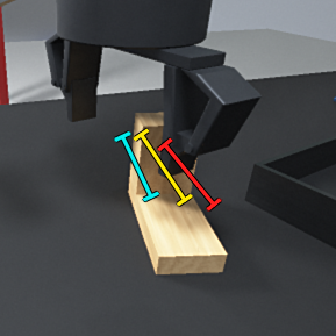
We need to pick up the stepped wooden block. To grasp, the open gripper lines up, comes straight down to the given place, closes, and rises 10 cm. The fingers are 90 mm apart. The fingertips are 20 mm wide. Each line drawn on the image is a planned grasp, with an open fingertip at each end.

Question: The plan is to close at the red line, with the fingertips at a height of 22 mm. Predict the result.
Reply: It's held firmly, and lifts cleanly.
